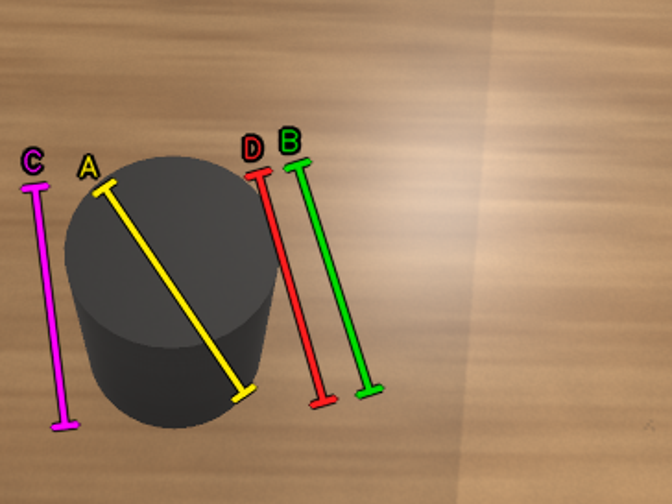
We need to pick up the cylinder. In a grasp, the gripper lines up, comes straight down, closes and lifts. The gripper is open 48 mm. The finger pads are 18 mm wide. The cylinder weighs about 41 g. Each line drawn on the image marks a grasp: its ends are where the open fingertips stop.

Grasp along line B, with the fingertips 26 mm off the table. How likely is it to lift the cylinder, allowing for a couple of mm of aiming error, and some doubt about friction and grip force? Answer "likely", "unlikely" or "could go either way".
unlikely
